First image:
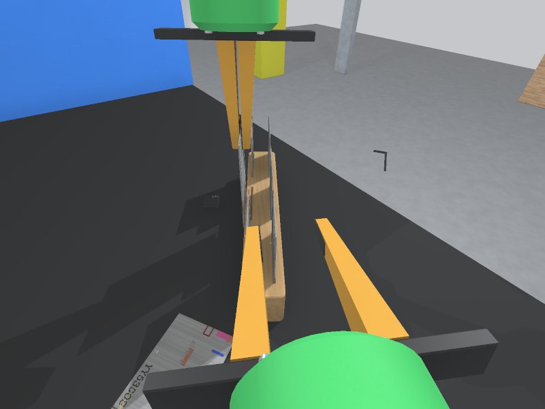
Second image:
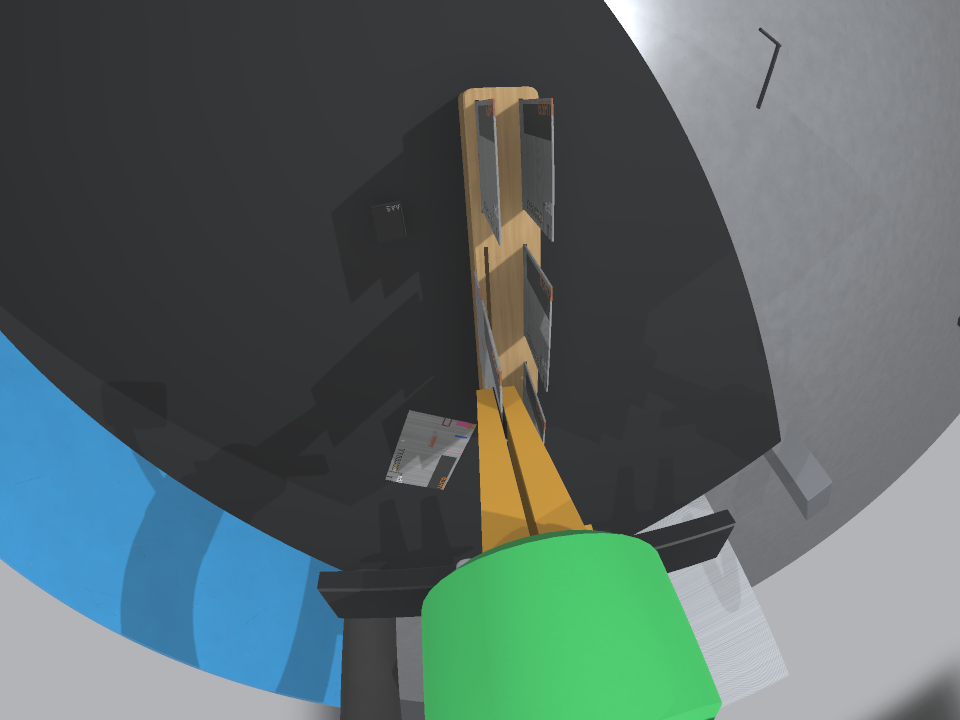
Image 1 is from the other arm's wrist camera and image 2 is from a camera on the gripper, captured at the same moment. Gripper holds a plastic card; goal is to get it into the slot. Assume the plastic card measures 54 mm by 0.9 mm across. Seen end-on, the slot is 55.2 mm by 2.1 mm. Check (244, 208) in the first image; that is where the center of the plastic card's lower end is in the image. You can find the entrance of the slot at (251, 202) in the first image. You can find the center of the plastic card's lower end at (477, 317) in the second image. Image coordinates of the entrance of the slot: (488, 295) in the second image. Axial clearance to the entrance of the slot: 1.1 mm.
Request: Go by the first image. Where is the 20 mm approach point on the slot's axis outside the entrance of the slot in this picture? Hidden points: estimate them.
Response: (251, 186)
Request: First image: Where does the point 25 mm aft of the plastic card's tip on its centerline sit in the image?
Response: (243, 189)
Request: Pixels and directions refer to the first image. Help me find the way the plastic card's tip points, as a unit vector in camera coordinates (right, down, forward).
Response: [-0.02, 0.76, 0.65]
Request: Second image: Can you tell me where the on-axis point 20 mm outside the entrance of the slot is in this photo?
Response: (493, 313)
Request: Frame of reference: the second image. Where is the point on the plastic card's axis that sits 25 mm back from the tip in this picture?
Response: (483, 341)
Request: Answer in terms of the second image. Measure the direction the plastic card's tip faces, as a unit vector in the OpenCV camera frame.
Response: [-0.10, -0.58, 0.81]
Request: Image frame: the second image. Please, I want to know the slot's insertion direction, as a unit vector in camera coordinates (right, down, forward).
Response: [-0.10, -0.58, 0.81]
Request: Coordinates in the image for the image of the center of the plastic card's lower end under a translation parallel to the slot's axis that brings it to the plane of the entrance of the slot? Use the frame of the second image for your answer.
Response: (477, 316)
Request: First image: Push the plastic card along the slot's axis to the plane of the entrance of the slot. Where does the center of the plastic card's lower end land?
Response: (244, 209)
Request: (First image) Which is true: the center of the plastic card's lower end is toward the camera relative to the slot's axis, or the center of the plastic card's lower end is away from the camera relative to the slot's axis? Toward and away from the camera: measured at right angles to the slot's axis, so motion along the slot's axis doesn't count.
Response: Toward
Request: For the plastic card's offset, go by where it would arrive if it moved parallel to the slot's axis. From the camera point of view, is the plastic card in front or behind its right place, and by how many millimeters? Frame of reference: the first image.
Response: In front, 11.4 mm
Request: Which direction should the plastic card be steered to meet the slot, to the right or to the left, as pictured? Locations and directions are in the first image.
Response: It should be steered to the right.
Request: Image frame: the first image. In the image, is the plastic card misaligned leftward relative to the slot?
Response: Yes
